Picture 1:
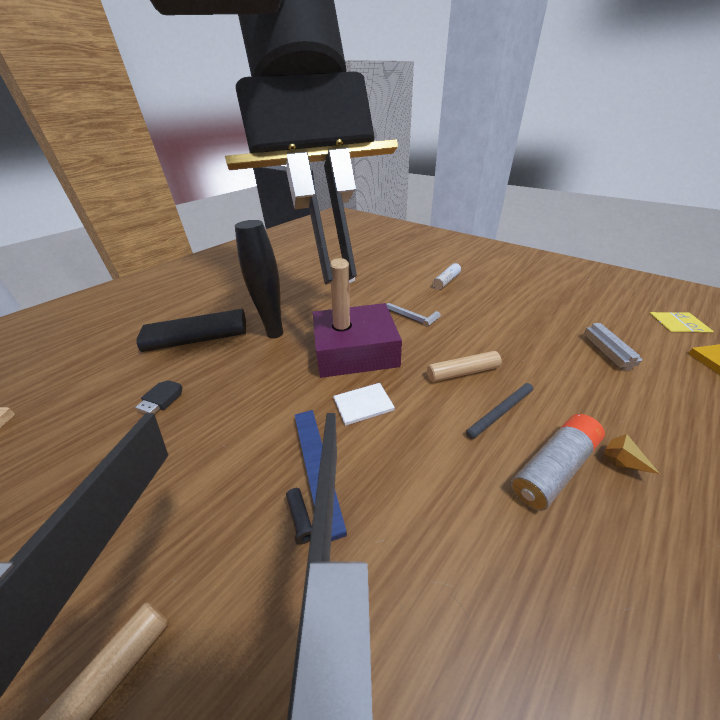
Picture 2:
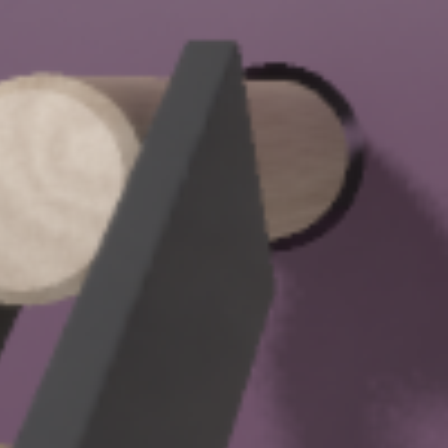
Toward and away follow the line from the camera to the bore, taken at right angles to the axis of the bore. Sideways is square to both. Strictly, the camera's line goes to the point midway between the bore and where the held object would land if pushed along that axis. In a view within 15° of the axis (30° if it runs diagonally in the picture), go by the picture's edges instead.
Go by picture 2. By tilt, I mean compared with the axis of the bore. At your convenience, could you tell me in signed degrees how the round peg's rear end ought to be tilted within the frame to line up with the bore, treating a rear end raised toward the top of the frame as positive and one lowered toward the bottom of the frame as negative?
-6.2°
